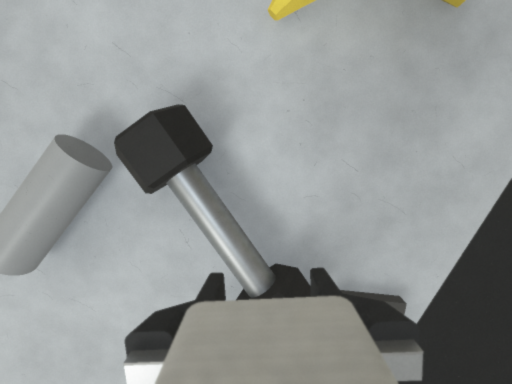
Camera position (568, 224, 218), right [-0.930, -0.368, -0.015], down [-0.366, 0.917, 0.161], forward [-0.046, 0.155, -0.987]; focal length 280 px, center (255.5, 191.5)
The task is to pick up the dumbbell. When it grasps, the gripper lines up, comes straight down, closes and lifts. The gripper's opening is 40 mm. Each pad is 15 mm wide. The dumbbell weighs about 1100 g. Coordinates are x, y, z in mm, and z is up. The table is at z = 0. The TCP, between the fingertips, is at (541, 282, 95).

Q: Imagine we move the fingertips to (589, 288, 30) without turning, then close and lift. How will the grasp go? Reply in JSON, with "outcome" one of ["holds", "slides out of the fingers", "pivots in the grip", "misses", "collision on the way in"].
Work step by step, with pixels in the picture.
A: Open fingertips: (168, 223) and (226, 220)
Their height above the table: 30 mm
Way in: a finger hits the dumbbell at (226, 232).
Answer: {"outcome": "collision on the way in"}

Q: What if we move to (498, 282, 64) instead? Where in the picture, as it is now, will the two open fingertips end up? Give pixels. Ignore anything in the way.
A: (300, 286) and (369, 283)

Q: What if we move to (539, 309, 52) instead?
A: (221, 290) and (284, 287)
